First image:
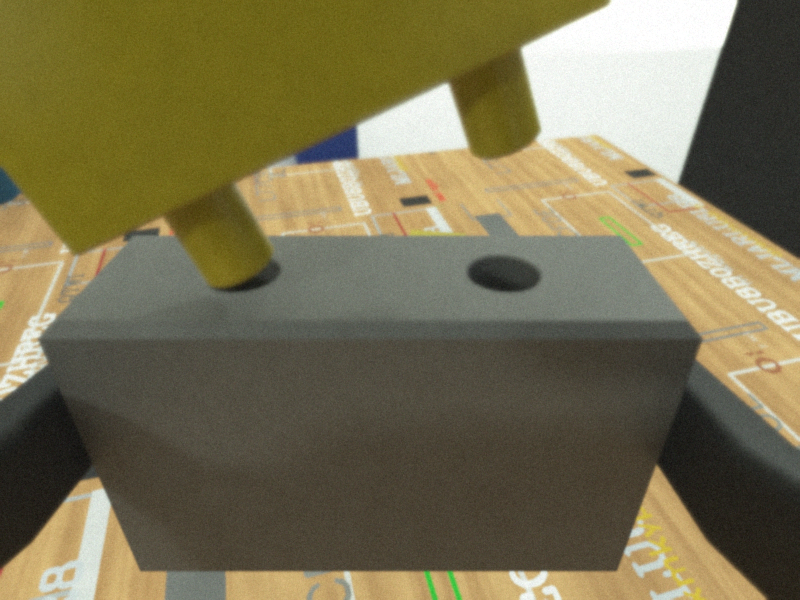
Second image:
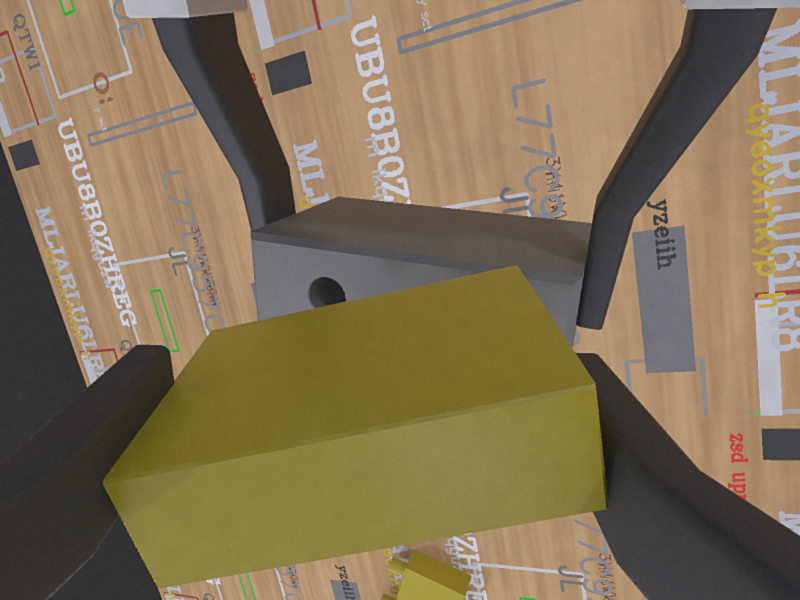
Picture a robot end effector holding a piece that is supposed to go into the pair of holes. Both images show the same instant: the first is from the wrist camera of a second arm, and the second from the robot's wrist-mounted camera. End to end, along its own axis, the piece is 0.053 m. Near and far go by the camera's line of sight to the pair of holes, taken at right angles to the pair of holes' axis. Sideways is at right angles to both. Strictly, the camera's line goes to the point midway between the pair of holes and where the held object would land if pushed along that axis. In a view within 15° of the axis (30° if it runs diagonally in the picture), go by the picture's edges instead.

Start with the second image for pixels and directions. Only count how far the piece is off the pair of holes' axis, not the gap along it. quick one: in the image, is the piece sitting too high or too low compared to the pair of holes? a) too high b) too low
a
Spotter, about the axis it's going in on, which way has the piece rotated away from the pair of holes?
Counterclockwise
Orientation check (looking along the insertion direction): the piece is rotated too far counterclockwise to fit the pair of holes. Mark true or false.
True
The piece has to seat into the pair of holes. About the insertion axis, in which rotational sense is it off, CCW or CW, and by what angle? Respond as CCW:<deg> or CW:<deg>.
CCW:14
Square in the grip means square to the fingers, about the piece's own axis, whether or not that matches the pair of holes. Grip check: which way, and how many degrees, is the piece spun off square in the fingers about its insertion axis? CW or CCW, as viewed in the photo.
CCW 14°
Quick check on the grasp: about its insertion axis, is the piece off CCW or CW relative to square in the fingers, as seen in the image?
CCW
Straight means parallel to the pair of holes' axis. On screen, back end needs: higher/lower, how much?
Higher, 16°
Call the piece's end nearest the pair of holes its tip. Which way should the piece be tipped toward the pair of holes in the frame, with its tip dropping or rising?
dropping
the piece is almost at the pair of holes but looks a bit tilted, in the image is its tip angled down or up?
its tip is angled up.
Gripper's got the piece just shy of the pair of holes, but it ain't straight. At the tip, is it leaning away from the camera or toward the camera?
Away
